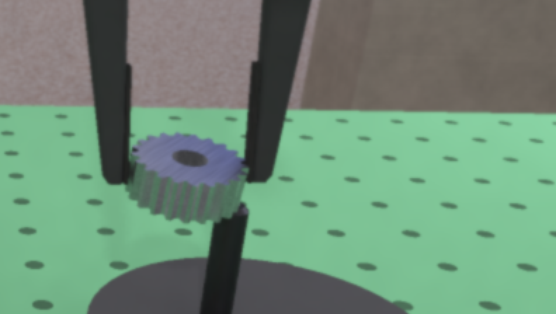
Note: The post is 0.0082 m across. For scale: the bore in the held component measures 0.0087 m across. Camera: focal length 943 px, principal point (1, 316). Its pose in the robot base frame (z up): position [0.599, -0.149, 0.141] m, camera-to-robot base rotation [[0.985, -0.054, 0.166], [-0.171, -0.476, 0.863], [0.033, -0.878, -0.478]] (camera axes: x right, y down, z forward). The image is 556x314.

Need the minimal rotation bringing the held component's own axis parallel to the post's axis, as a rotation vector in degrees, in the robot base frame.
[-8, -2, 0]
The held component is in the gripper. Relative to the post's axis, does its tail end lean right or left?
right
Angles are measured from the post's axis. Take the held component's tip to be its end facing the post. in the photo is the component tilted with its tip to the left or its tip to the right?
left
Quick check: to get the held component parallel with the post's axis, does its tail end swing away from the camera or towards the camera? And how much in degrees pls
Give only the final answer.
7° away
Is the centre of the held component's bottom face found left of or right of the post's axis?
left
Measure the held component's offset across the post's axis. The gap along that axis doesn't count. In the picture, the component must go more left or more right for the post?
More right
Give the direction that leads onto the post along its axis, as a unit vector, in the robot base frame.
[0.00, 0.00, -1.00]
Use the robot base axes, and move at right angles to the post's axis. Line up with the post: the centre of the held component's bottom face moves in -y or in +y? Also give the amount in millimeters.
2.2 mm -y
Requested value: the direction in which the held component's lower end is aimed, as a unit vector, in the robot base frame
[-0.03, 0.14, -0.99]
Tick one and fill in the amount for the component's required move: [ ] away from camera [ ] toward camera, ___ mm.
Away from camera, 3.1 mm
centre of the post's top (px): (233, 204)
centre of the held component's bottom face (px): (181, 194)
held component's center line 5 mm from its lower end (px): (185, 176)
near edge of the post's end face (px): (232, 208)
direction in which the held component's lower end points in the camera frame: [-0.09, 0.80, 0.59]
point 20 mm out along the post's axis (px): (245, 125)
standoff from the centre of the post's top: 2.1 mm
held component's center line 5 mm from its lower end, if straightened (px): (184, 175)
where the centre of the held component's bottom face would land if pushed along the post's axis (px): (180, 203)
